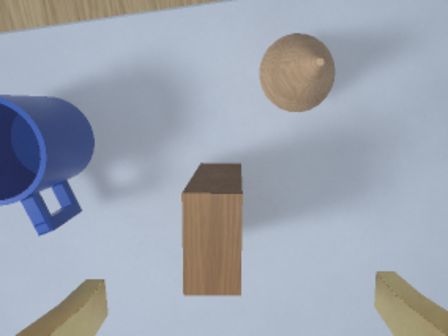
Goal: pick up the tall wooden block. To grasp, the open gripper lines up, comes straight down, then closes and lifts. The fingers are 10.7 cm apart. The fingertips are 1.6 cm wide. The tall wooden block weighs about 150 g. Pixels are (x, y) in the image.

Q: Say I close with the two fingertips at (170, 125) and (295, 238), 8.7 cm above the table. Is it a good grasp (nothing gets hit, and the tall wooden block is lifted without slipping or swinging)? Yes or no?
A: No
